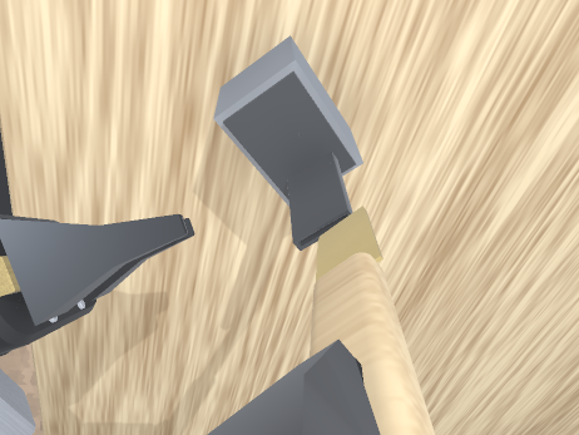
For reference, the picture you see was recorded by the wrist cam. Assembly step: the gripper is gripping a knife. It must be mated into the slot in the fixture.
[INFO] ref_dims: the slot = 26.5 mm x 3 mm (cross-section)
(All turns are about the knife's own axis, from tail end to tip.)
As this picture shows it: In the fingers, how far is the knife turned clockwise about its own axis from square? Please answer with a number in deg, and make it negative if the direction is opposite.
0
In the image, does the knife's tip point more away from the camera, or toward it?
Away
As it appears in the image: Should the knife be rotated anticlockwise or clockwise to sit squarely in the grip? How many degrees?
0°
